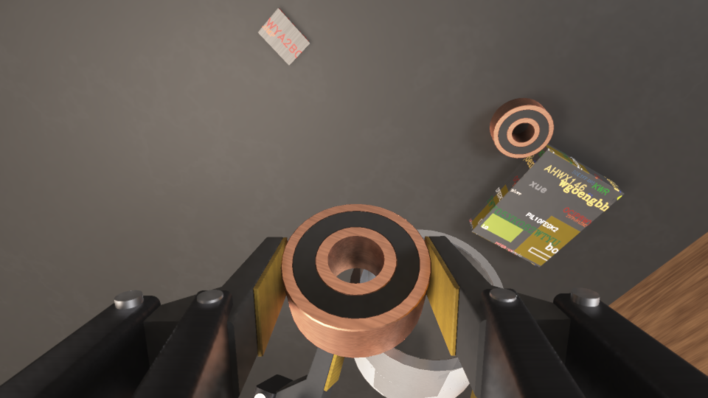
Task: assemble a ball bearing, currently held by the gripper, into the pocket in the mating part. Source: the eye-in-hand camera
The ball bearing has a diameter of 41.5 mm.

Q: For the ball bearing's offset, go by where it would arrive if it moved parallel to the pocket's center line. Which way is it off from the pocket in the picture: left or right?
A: Left
